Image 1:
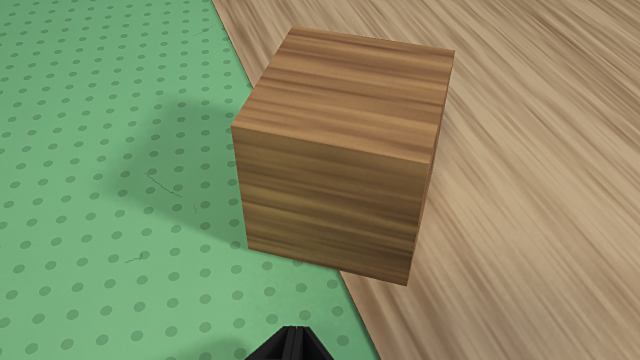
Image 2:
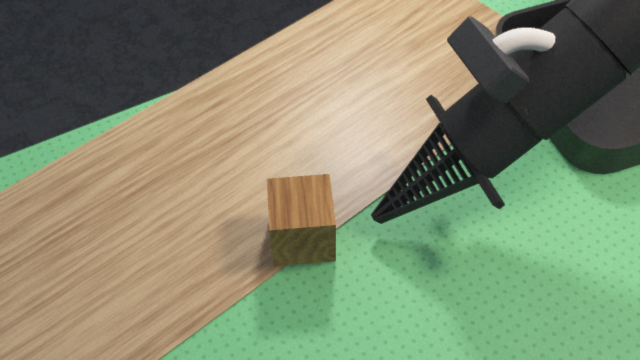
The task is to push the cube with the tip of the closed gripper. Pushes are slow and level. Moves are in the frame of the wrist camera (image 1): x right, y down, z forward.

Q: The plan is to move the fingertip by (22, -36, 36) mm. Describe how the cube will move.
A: It slides, and turns counterclockwise by about 25° (seen from above).

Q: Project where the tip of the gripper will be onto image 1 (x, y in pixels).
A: (376, 191)

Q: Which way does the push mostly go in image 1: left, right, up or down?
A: up

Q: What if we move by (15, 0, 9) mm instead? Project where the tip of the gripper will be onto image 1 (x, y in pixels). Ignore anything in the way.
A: (356, 337)

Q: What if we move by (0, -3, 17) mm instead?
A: (298, 315)

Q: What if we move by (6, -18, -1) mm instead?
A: (322, 273)
